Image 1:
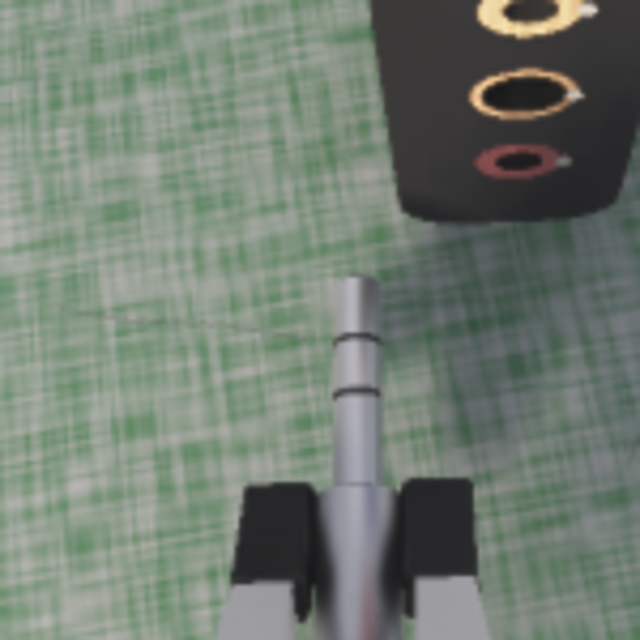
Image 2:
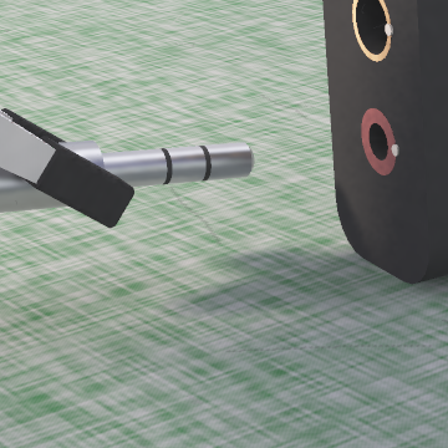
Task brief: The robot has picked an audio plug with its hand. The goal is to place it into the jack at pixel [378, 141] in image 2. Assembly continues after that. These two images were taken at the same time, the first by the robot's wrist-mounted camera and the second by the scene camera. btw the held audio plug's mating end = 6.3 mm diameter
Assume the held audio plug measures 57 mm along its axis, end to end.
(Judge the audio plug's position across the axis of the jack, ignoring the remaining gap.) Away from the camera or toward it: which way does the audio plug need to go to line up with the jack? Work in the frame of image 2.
toward
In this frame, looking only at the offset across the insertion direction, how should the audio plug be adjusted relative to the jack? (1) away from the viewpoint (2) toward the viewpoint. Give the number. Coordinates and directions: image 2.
2
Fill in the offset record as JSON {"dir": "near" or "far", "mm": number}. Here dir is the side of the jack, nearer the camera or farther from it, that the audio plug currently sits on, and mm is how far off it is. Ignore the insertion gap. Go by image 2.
{"dir": "far", "mm": 23.4}
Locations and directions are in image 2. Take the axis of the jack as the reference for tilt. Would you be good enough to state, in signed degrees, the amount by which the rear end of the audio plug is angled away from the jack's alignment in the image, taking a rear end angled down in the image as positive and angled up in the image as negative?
-7°
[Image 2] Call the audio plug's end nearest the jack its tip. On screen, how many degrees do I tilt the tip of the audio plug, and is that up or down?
7°, up
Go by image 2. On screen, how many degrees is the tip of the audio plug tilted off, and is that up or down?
7°, down
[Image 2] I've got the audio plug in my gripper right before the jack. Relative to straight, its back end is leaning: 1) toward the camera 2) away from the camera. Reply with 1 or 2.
1
